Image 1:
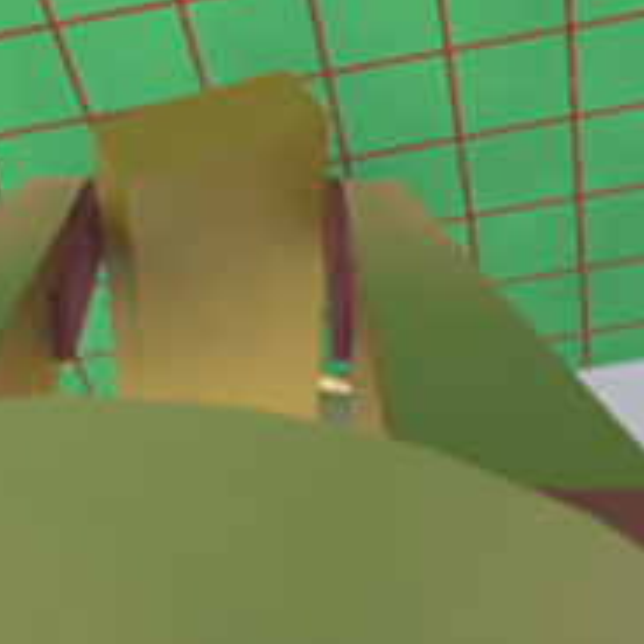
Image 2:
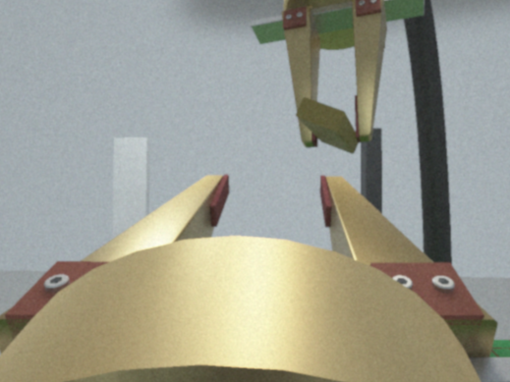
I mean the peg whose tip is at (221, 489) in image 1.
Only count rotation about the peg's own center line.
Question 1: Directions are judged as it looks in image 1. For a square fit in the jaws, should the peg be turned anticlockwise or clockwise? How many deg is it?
27° clockwise
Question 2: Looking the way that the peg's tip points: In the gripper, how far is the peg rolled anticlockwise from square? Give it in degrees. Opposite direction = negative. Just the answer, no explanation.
27
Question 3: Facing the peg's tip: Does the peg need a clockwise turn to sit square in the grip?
No
